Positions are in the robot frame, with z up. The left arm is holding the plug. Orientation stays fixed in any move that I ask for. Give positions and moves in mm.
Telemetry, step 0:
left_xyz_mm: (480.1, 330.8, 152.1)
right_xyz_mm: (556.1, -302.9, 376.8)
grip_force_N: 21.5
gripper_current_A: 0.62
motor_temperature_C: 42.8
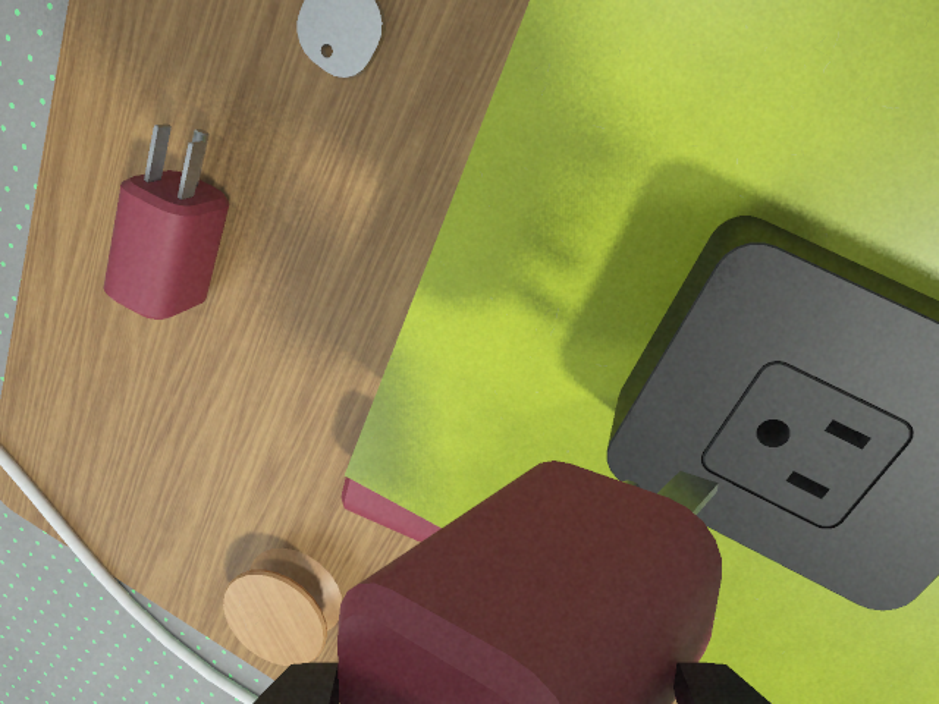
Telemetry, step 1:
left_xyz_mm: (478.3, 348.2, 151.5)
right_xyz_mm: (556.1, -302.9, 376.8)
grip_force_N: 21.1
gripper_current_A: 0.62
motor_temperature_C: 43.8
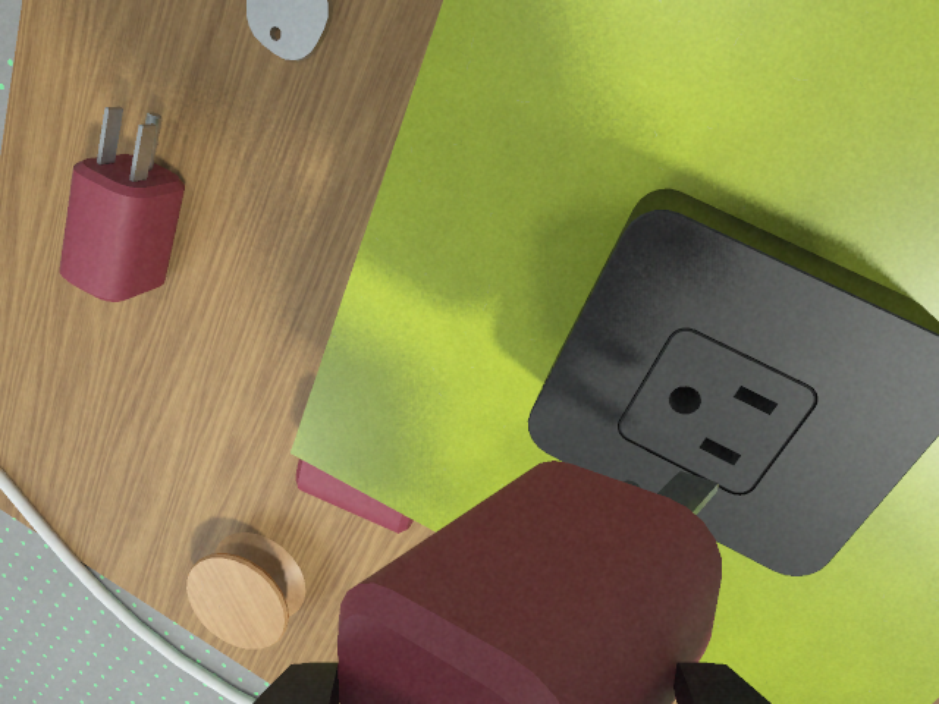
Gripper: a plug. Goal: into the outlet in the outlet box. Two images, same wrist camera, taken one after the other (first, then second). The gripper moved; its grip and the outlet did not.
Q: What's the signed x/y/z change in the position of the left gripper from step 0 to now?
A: (-1.8, 17.4, -0.6)
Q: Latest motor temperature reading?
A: 43.8 C
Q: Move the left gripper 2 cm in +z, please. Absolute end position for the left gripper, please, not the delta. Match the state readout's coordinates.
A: (478.3, 348.2, 171.5)
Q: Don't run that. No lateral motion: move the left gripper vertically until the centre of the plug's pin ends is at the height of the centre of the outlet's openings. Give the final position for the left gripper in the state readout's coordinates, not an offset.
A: (478.3, 348.2, 128.0)
